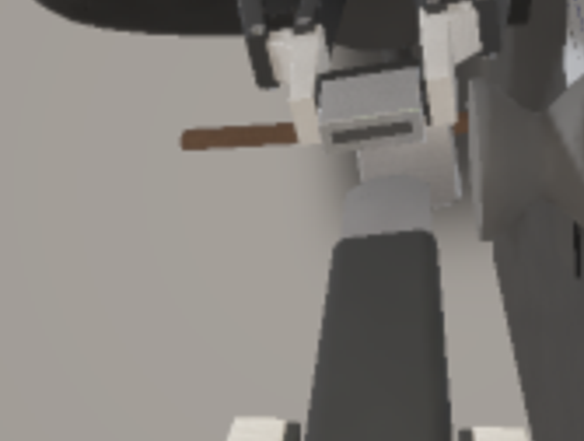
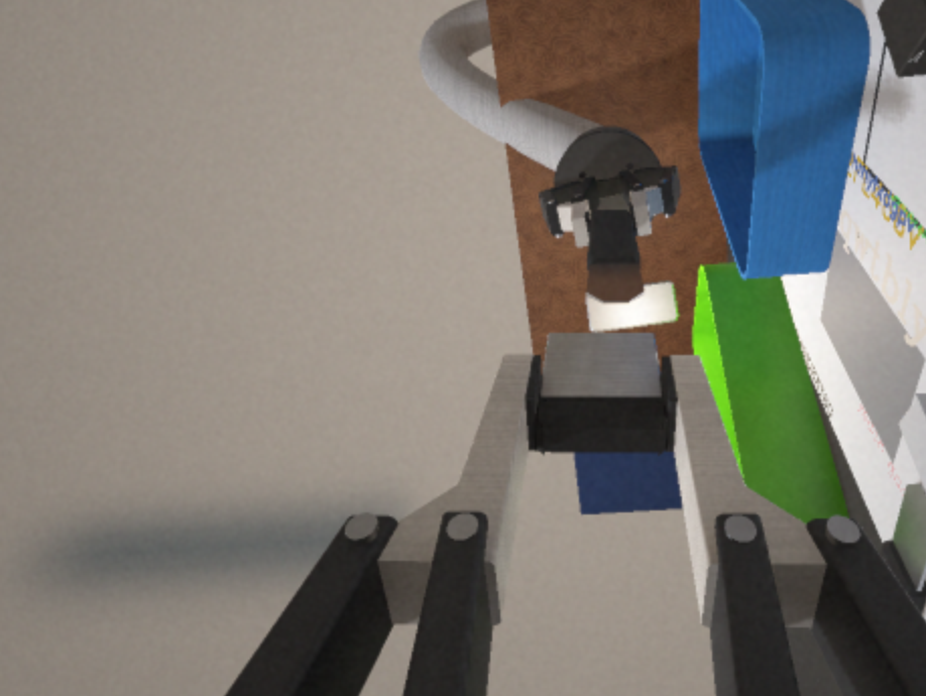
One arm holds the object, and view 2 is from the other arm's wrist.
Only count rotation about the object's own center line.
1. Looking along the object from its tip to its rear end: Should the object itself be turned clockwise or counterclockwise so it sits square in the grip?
counterclockwise
